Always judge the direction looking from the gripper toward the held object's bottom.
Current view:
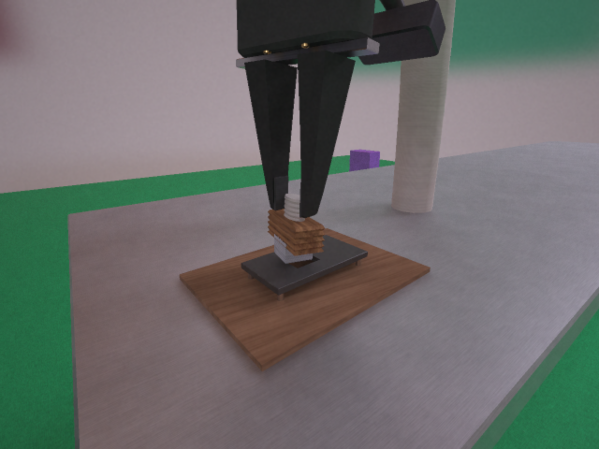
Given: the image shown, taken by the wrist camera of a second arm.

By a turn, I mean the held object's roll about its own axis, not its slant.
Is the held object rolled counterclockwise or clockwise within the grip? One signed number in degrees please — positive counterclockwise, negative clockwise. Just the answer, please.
-24.2
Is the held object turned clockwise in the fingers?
yes
